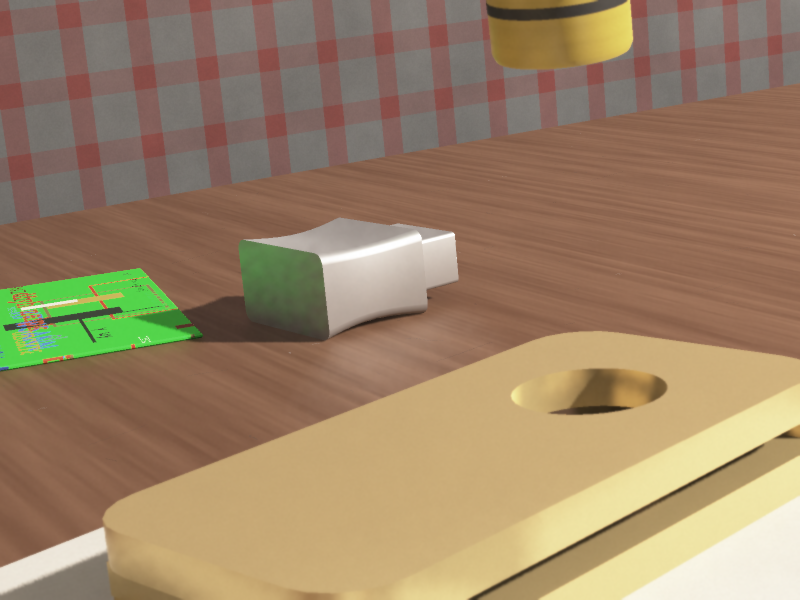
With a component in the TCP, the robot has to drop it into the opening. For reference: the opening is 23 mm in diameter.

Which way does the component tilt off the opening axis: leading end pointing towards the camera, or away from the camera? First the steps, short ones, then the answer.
If it were straight, the component would be seen about 84° from end-on
It's seen about 78° from end-on
Its top leans 84 - 78 = 6° towards the camera, so its leading end points away from the camera
=> away
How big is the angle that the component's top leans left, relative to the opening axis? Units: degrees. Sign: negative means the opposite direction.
1
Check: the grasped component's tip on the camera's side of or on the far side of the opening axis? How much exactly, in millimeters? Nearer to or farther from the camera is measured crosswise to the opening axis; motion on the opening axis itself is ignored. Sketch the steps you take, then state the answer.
Leading end at [562, 53], opening at [589, 390]
Gap along the axis ≈ 49.4 mm
Pushed straight in, it lands at [585, 381]
Its miss has a component of 8.9 px away from the camera
Scale that way ≈ 1.95 px/mm
Offset = 8.9 / 1.95 = 4.6 mm
=> far side, 4.6 mm
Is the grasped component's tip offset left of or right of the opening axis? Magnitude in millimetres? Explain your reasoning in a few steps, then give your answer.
Leading end at [562, 53], opening at [589, 390]
Gap along the axis ≈ 49.4 mm
Pushed straight in, it lands at [585, 381]
Its miss has a component of 3.0 px left
Scale that way ≈ 6.73 px/mm
Offset = 3.0 / 6.73 = 0.4 mm
=> left, 0.4 mm
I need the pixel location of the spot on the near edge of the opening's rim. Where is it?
[590, 414]
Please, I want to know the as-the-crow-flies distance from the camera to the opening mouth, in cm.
24.8 cm
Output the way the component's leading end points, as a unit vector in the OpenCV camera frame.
[0.12, 0.93, 0.34]
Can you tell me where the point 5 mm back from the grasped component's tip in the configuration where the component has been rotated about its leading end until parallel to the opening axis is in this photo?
[560, 18]
